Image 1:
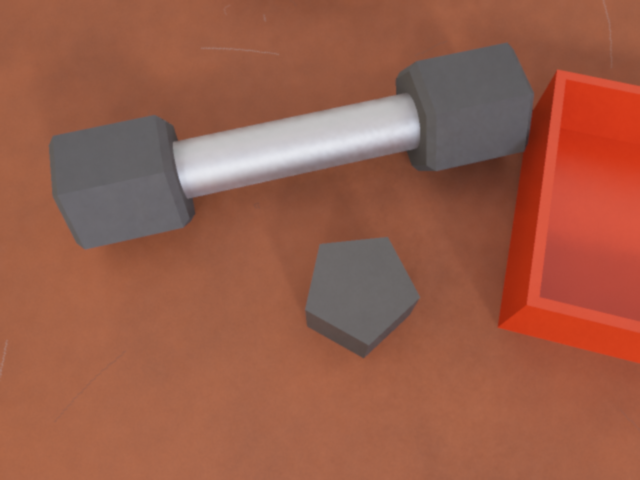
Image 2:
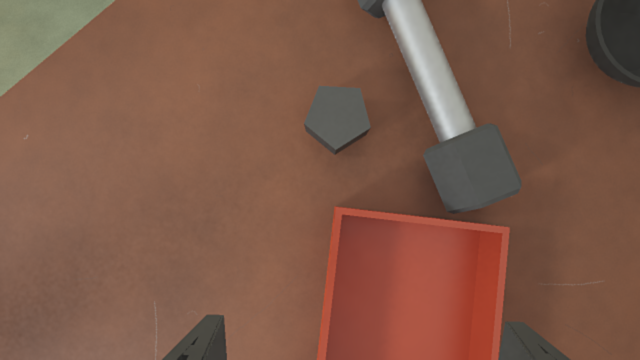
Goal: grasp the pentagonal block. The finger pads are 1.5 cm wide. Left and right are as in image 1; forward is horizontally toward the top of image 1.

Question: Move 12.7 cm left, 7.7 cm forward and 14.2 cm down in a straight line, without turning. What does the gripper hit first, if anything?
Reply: Nothing
